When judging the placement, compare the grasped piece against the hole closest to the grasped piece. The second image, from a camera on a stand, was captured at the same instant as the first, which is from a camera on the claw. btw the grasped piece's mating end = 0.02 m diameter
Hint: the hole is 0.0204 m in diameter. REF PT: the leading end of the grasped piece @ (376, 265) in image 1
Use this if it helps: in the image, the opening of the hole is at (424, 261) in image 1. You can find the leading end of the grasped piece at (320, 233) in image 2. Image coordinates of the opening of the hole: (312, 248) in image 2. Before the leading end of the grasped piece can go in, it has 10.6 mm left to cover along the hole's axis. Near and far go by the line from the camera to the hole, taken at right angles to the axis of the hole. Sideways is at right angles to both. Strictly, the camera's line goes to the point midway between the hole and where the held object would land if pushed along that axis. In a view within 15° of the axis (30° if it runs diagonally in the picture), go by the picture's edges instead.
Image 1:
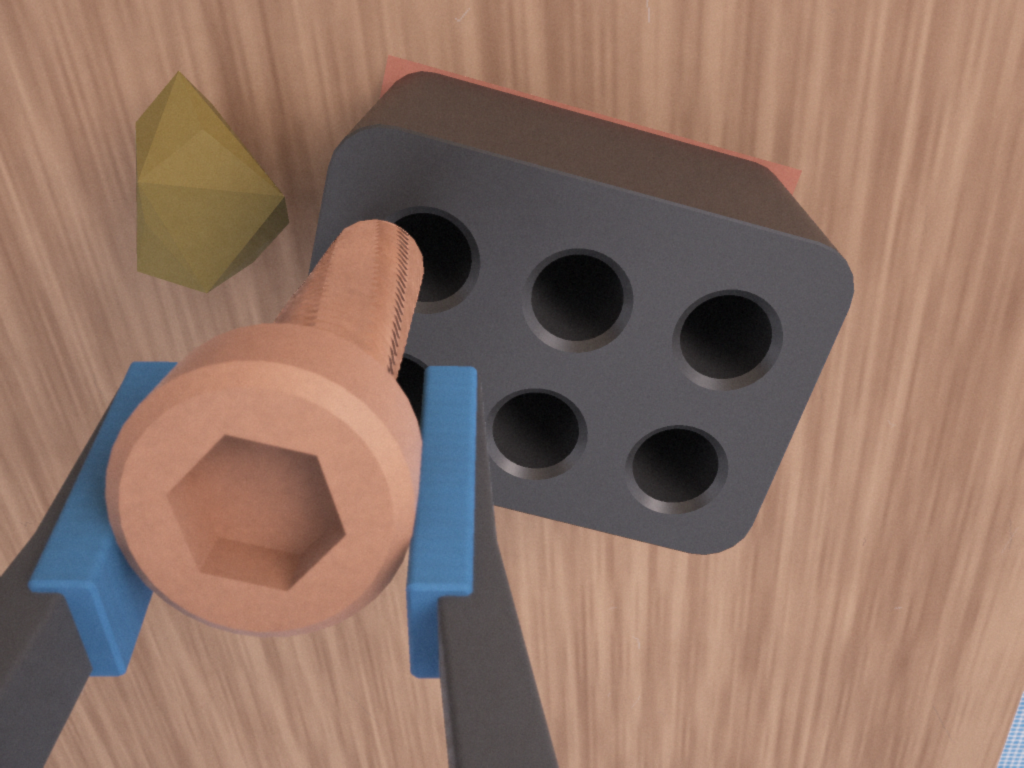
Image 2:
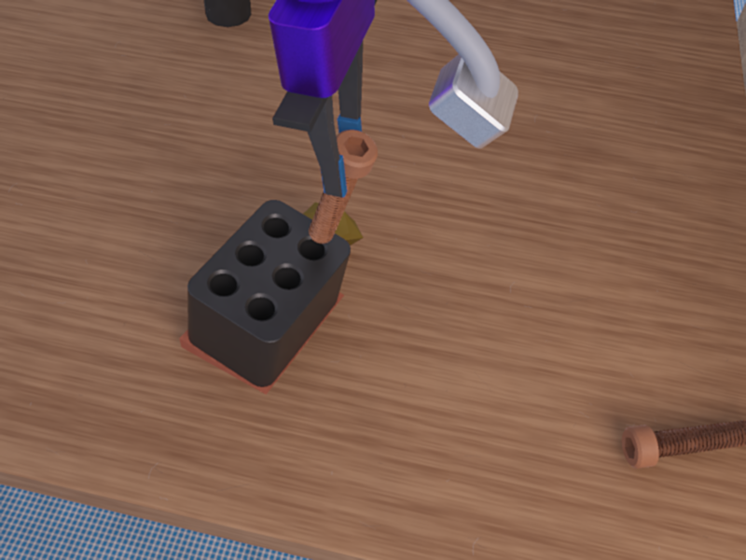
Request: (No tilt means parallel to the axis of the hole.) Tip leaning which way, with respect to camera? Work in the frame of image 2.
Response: Away from the camera.

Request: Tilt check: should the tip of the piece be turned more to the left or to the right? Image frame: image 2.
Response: right

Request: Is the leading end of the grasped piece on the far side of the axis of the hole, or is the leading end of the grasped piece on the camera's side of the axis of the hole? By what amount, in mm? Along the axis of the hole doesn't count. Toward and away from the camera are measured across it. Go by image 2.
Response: 8.1 mm to the far side

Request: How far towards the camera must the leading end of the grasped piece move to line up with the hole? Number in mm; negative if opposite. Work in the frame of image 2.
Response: 8.1
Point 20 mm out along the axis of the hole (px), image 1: (412, 293)
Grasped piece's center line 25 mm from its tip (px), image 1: (361, 295)
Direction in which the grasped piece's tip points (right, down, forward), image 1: [-0.02, -0.33, 0.94]
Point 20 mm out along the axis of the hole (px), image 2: (315, 232)
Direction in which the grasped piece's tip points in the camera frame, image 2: [-0.27, 0.47, 0.84]
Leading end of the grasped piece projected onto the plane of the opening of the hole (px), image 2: (319, 241)
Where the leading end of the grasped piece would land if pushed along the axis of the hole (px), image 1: (384, 249)

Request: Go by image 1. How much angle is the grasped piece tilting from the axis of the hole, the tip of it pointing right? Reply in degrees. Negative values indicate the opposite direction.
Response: -1
